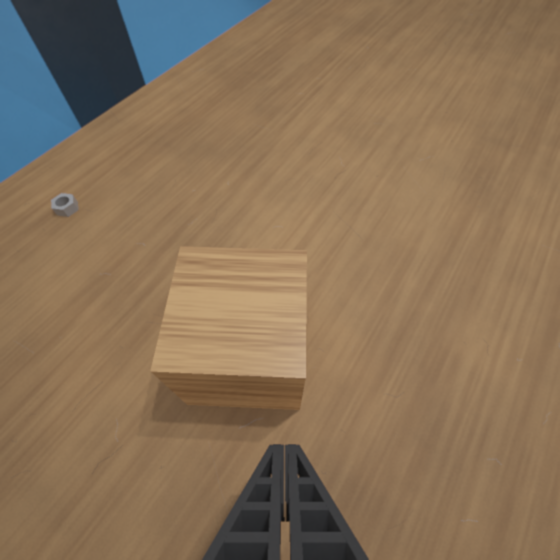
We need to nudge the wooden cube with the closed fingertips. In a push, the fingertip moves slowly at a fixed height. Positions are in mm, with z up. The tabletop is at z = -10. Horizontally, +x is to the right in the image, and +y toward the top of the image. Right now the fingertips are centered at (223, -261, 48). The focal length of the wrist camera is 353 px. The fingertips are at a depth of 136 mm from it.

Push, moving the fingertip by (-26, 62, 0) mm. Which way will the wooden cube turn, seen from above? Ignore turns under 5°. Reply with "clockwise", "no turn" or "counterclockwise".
no turn

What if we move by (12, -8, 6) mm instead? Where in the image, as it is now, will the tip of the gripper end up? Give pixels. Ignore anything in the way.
(318, 475)

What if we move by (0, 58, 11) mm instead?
(283, 303)

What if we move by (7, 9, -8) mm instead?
(301, 429)
